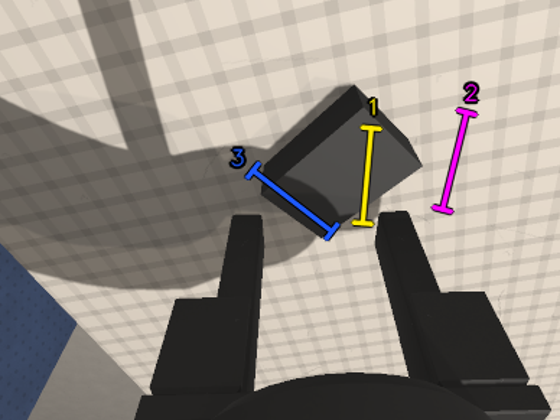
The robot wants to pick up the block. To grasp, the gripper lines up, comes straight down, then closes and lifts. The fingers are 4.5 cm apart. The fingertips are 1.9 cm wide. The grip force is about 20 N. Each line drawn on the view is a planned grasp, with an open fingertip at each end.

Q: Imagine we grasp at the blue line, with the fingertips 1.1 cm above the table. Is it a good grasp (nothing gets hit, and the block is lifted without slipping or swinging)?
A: Yes.
